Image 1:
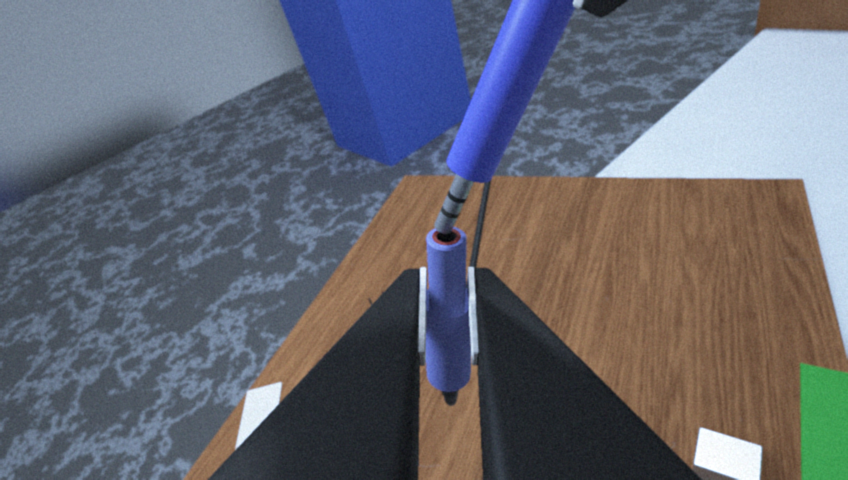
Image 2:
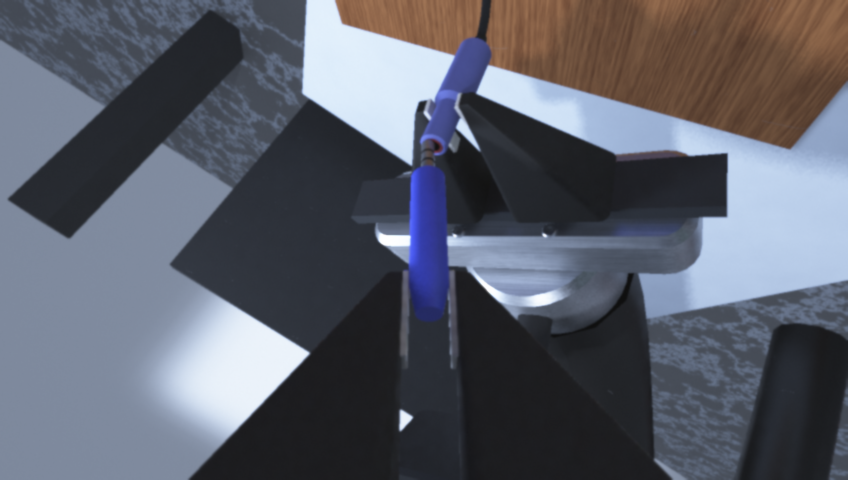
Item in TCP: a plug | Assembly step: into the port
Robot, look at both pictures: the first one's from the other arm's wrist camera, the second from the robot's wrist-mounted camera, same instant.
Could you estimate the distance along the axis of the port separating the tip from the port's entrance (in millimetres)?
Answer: 0.5 mm
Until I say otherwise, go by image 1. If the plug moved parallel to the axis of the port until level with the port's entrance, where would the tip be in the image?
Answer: (442,232)
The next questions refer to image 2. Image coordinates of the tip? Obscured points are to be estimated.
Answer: (427,143)
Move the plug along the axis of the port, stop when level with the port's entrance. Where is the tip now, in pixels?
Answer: (428,142)
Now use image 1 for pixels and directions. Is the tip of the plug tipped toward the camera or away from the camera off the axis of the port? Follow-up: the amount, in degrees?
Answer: 0°
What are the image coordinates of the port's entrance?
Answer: (446,236)
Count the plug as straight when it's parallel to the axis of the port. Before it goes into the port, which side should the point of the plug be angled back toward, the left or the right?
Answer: It should be angled back toward the right.
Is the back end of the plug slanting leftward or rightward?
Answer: It slants rightward.
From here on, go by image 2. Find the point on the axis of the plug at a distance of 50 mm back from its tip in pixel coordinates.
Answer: (429,299)
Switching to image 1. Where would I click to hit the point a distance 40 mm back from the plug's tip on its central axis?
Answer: (538,15)
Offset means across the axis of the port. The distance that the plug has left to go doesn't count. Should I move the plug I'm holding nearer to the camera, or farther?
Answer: I should move it nearer.
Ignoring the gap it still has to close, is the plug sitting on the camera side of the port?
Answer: No
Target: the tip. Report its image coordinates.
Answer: (442,229)
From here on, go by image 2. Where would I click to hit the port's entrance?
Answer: (433,145)
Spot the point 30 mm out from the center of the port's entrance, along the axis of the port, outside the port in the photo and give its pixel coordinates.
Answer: (393,234)
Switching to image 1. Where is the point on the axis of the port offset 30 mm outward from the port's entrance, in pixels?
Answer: (443,77)
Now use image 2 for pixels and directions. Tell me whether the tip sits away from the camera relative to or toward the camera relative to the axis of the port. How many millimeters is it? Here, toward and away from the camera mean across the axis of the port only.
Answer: toward, 0.5 mm
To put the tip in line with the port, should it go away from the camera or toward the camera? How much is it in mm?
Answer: away, 0.5 mm
